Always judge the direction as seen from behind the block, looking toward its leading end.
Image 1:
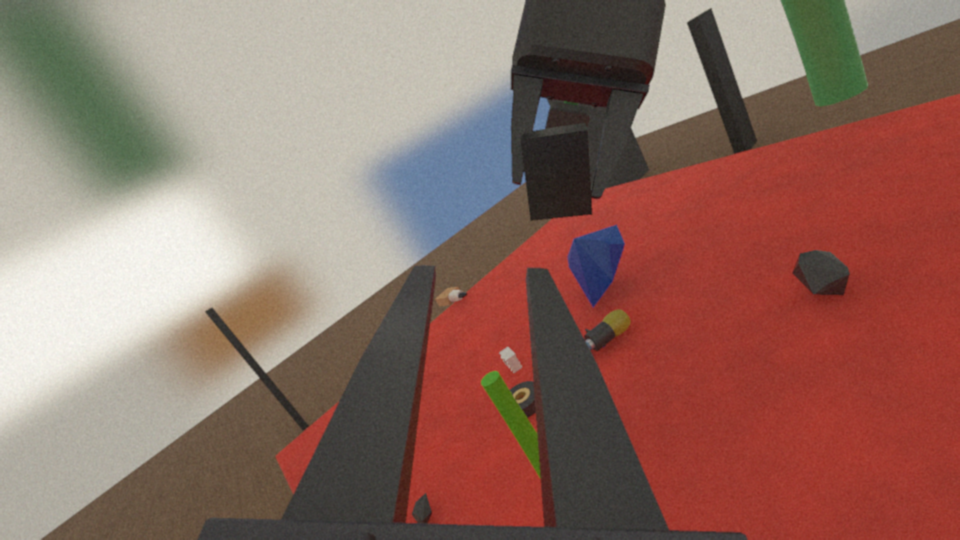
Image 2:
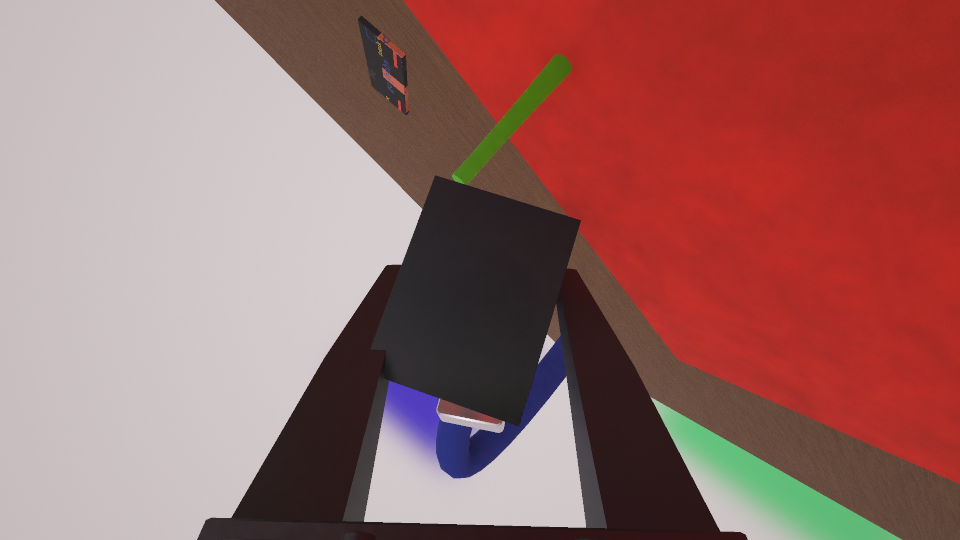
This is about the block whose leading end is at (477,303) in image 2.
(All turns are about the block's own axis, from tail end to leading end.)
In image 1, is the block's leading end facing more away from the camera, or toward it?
Toward

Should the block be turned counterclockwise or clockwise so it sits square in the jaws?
Counterclockwise
